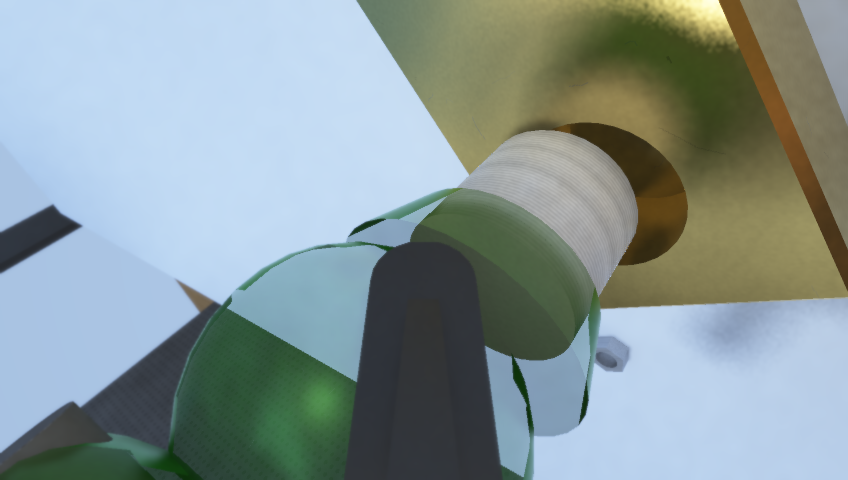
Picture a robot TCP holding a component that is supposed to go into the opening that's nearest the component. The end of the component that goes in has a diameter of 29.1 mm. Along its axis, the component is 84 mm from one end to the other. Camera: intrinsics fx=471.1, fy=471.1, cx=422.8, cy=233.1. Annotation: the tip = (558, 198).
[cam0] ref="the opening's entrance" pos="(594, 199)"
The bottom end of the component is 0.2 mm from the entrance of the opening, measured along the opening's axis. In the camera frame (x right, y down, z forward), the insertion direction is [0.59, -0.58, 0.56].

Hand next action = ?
Move the component 5.2 mm to the right and 4.3 mm toward the viewer. Then slide it straight in.
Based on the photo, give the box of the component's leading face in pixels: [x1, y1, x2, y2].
[493, 130, 636, 257]
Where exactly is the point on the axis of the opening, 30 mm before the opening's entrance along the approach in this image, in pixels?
(511, 316)
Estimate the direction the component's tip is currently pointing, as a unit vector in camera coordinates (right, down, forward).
[0.59, -0.59, 0.55]
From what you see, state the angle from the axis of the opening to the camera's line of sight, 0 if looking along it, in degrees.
40
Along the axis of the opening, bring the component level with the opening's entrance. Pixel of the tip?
(559, 197)
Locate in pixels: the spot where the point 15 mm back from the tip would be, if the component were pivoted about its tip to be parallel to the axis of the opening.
(519, 247)
